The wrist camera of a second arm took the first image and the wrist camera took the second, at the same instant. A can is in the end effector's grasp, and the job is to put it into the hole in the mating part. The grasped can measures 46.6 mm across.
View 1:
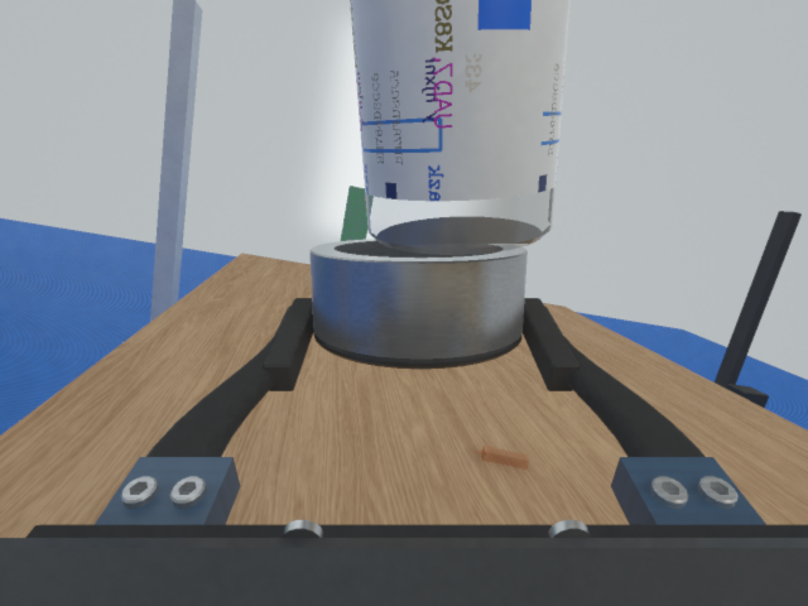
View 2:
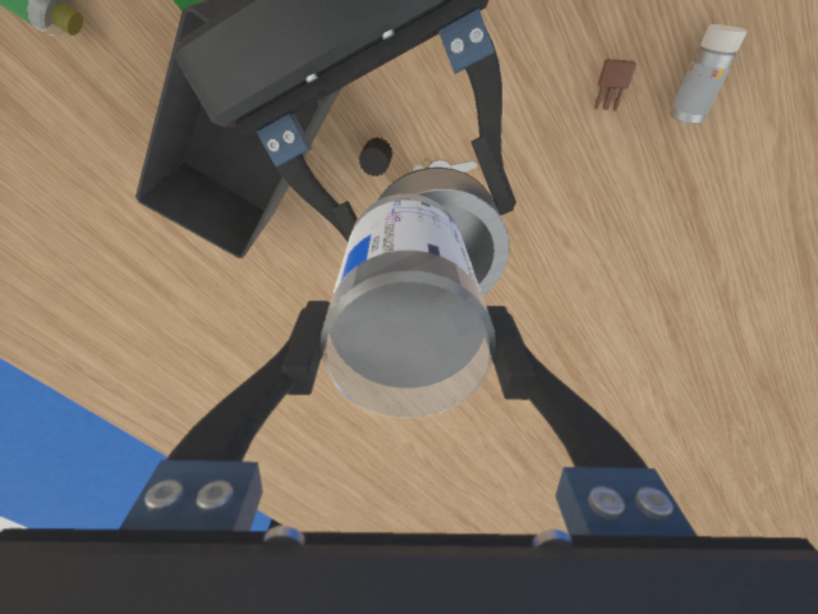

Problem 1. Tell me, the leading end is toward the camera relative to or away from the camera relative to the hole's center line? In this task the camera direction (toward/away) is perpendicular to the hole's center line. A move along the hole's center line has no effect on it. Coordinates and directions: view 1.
toward
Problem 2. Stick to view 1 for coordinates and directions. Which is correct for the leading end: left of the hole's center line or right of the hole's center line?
right
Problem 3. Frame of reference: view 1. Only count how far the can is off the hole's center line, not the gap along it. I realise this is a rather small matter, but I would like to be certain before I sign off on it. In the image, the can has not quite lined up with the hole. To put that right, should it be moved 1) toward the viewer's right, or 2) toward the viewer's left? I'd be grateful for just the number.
2
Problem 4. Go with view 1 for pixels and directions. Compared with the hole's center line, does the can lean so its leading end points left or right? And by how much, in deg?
right, 2 degrees
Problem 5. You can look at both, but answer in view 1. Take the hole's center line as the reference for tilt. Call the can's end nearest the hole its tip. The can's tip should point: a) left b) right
a
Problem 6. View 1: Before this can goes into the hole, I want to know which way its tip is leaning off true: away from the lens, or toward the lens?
Away from the lens
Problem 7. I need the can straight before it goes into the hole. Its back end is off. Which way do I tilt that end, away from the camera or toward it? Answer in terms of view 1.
Away from the camera.
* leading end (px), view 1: (457, 232)
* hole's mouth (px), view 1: (417, 247)
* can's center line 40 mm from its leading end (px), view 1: (457, 58)
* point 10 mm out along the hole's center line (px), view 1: (418, 212)
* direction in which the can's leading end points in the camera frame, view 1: [0.05, 0.93, 0.37]
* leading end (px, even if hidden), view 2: (405, 248)
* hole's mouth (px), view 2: (438, 257)
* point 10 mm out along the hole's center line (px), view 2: (440, 269)
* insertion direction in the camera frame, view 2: [-0.04, -0.60, 0.80]
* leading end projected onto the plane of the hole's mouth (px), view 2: (405, 242)
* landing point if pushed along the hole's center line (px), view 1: (457, 252)
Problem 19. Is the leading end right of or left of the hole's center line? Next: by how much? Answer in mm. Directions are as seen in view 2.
left, 14 mm
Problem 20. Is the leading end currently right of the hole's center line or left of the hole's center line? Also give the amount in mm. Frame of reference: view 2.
left, 14 mm
